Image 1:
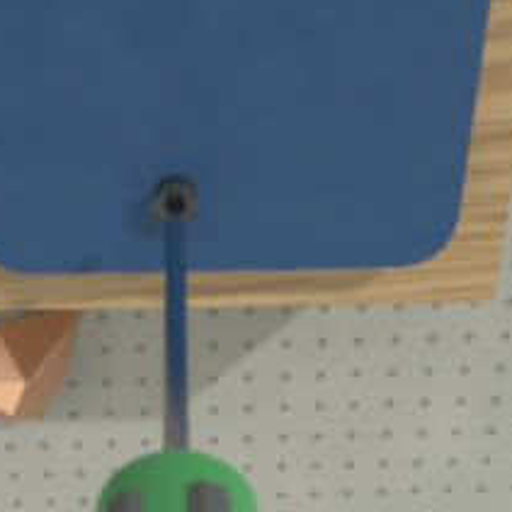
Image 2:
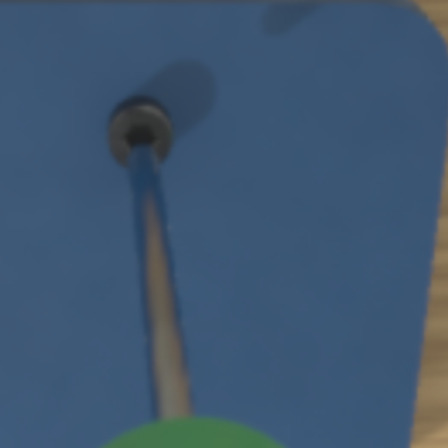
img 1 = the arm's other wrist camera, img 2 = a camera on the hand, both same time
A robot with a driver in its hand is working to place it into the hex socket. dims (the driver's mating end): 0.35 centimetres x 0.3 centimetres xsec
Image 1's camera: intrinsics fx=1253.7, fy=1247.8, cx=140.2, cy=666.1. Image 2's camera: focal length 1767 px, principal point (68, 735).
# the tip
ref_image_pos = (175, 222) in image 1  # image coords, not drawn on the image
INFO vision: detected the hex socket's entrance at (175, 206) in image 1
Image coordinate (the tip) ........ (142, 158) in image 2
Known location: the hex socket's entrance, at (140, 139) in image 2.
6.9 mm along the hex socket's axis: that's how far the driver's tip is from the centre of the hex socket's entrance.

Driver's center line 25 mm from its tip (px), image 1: (175, 287)
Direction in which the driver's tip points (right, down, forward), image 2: [0.00, -0.58, 0.82]
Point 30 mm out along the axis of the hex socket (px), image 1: (175, 282)
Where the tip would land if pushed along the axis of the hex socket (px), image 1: (175, 206)
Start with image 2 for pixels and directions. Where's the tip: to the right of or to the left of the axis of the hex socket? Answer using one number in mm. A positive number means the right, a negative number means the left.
0
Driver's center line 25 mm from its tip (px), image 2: (152, 236)
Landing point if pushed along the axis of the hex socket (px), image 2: (140, 139)
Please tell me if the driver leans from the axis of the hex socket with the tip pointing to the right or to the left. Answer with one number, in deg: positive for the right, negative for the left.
0
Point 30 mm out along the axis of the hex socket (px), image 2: (150, 230)
